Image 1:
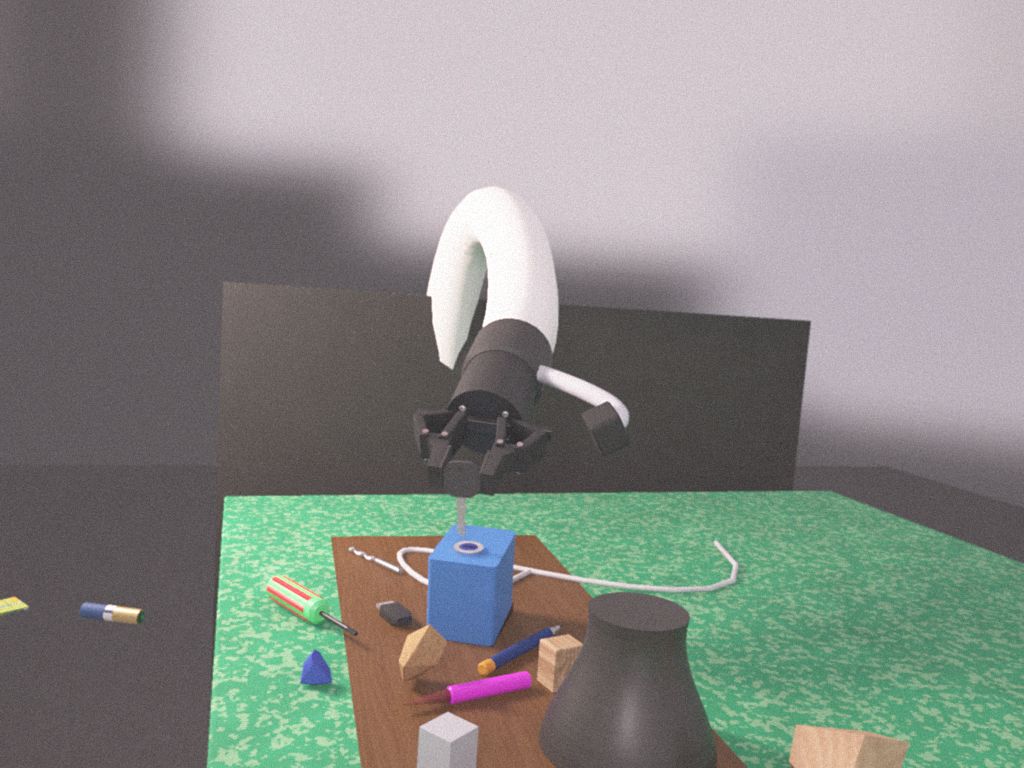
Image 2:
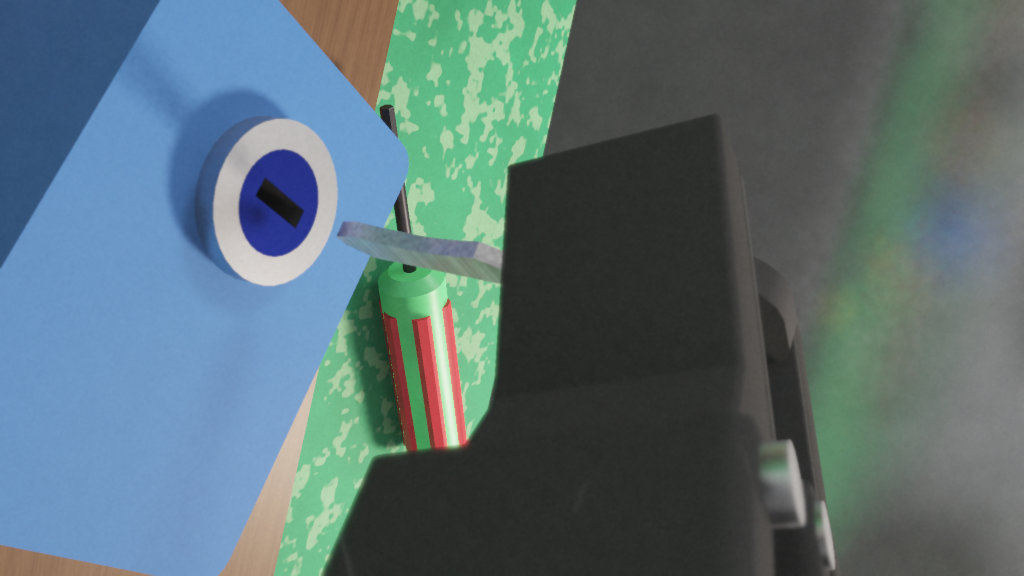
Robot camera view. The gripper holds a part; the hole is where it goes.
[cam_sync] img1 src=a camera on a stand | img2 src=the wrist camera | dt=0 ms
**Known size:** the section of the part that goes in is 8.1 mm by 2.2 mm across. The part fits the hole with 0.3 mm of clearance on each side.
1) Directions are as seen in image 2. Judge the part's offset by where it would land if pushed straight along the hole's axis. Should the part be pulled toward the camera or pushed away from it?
pulled
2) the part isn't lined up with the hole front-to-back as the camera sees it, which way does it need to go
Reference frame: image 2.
forward, toward the camera
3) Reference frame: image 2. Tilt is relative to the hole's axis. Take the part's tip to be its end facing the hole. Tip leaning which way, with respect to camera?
Toward the camera.
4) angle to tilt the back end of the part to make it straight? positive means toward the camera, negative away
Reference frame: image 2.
+3.1°
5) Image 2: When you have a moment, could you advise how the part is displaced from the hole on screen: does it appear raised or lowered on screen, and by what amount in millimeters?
Lowered, 2 mm
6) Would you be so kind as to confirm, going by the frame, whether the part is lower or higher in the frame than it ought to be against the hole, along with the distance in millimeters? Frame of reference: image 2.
Lower, 2 mm
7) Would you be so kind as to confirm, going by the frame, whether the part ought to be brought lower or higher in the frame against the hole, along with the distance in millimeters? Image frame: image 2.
Higher, 2 mm
